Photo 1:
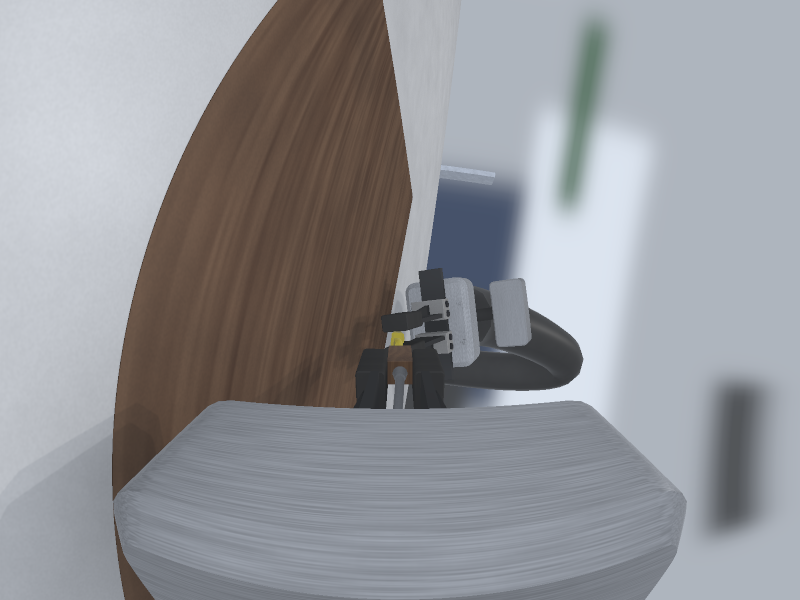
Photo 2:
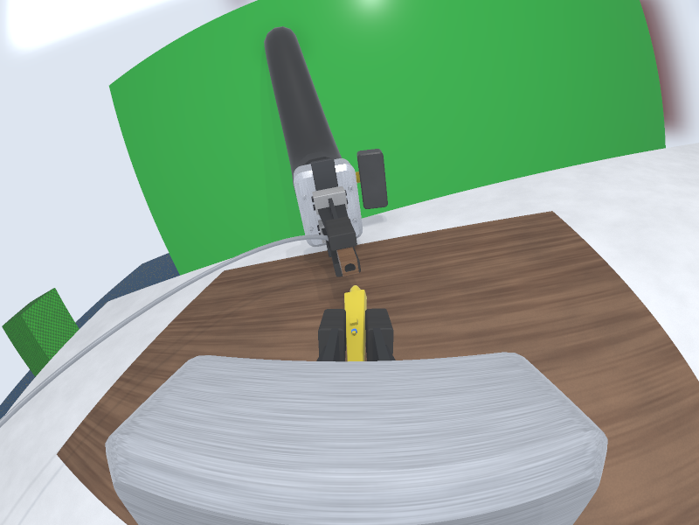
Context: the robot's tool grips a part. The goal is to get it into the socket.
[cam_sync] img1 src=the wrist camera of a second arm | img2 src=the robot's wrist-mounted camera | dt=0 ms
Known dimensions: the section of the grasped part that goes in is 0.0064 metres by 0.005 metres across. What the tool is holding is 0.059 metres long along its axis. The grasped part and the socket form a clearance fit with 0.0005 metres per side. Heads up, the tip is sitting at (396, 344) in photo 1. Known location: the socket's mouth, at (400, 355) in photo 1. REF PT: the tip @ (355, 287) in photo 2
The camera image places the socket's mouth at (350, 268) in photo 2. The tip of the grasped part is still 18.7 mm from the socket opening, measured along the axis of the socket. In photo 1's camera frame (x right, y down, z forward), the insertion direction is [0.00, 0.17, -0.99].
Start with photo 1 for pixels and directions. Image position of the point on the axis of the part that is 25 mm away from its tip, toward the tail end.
(397, 340)
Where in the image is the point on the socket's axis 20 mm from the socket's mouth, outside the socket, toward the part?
(400, 343)
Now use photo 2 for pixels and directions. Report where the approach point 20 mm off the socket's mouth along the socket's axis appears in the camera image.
(355, 286)
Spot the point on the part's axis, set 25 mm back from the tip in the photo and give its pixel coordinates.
(355, 315)
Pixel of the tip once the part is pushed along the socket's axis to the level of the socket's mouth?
(350, 270)
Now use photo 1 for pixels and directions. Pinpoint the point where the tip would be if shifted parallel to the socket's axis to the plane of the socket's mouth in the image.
(396, 356)
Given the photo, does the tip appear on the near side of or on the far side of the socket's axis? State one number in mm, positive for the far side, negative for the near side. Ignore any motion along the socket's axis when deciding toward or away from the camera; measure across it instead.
0
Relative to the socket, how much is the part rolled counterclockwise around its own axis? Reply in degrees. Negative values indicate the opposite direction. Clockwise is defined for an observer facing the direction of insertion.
+7
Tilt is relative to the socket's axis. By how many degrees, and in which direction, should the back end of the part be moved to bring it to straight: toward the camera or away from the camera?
11°, toward the camera
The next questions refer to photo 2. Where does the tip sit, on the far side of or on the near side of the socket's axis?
far side
